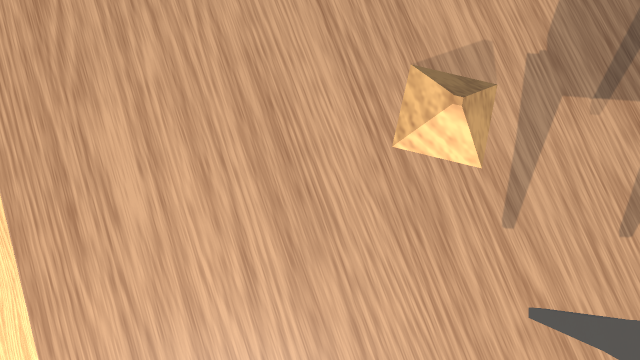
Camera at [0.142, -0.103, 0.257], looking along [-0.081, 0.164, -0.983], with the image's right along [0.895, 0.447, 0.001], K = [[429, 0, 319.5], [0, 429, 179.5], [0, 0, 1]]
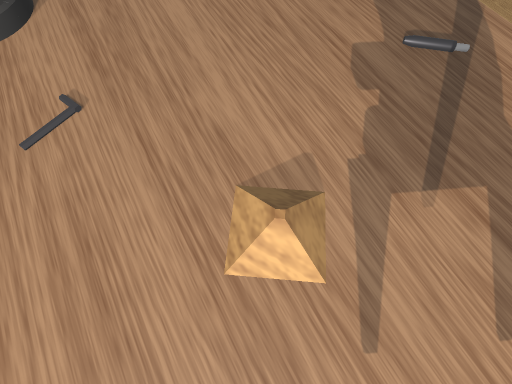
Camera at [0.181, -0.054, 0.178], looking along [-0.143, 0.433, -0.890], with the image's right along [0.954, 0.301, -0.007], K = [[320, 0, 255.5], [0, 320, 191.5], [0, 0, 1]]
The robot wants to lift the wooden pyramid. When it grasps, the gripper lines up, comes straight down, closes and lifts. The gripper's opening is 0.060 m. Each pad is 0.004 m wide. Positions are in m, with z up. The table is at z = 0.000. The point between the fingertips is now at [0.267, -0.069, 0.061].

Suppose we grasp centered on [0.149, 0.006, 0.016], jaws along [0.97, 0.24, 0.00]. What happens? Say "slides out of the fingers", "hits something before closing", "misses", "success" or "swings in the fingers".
hits something before closing
